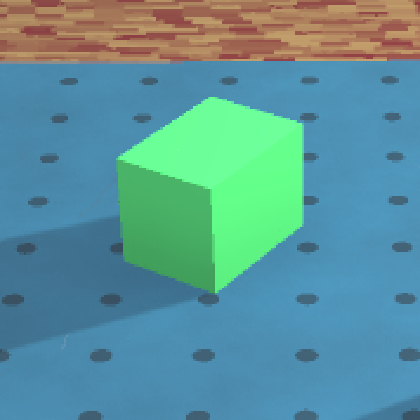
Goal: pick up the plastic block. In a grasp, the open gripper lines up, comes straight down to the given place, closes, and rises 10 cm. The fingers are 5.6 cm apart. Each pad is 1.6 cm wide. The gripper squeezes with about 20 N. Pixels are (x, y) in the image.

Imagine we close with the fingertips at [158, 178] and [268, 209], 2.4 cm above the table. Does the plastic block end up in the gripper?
Yes
